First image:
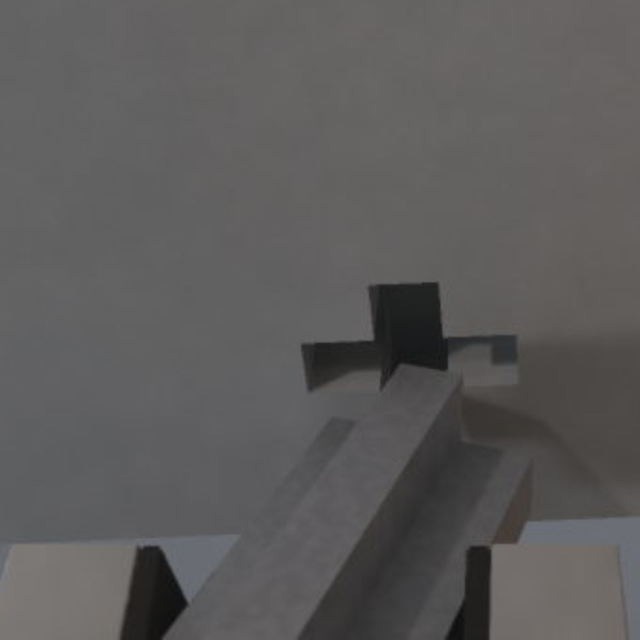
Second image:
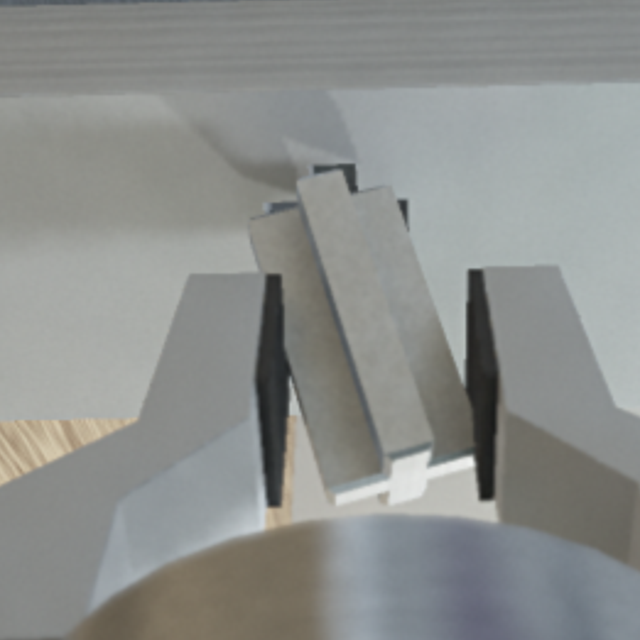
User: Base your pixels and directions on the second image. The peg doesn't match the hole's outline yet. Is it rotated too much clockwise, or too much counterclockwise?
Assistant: It's rotated too much clockwise.
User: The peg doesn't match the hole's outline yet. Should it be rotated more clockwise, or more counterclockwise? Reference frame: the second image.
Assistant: It should be rotated more counterclockwise.
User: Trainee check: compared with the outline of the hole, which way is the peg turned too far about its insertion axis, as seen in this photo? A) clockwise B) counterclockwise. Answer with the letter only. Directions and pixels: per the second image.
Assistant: A
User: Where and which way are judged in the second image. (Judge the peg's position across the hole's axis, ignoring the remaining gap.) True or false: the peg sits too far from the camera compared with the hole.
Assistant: False
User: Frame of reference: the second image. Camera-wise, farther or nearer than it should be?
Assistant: Nearer
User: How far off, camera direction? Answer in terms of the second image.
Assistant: 6.6 mm too close to the camera.
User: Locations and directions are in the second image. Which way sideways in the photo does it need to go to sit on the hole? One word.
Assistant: right
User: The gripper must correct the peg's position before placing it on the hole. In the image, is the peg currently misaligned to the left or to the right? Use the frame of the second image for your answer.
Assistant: To the left
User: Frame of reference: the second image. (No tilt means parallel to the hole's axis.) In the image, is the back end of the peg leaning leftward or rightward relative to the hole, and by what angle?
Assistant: Rightward, 18°
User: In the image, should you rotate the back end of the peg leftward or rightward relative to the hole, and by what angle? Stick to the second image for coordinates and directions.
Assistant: Leftward, 18°
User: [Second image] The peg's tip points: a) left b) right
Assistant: a
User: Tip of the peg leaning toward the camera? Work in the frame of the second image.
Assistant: Yes
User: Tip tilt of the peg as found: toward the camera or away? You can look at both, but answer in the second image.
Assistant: As found, the tip is tilted 15° toward the camera.
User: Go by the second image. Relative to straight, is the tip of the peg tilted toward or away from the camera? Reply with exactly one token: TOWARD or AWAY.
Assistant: TOWARD
